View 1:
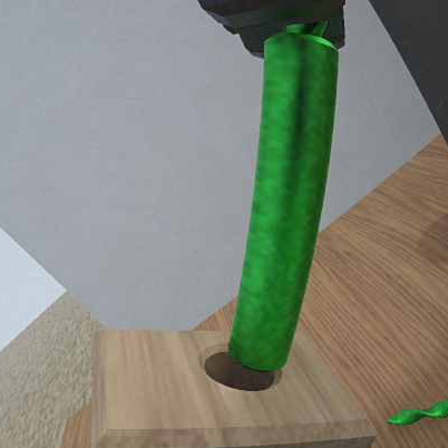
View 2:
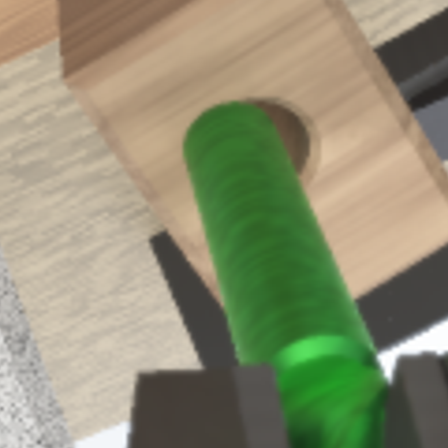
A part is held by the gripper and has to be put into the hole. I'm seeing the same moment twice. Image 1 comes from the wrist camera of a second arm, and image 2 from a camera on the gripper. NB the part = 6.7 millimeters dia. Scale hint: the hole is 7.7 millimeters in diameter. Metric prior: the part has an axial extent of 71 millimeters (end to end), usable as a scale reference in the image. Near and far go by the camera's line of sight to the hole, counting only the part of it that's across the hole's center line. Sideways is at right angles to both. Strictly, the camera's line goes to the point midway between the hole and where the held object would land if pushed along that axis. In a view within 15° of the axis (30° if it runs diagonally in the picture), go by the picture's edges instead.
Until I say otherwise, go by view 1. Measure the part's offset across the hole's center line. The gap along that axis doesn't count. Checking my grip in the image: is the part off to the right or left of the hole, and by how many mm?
Right, 1.4 mm
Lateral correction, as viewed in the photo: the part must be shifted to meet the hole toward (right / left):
Left
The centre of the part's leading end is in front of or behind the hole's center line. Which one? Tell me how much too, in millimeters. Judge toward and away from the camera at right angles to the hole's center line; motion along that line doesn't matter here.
Behind, 1.9 mm
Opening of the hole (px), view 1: (240, 365)
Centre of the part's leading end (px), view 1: (256, 358)
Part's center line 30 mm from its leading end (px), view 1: (301, 62)
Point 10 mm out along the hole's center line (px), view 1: (259, 274)
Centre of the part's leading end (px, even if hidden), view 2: (229, 142)
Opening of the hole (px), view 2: (257, 155)
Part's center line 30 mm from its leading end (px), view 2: (313, 377)
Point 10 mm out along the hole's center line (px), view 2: (282, 219)
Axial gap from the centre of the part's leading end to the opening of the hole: 0.2 mm
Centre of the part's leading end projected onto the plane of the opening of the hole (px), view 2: (229, 141)
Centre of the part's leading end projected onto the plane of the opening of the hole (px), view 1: (255, 359)
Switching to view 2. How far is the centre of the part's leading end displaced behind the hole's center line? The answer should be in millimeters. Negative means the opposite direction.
-1.9
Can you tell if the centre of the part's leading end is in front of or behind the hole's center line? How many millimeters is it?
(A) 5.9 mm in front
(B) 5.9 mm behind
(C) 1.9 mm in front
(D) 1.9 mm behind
C
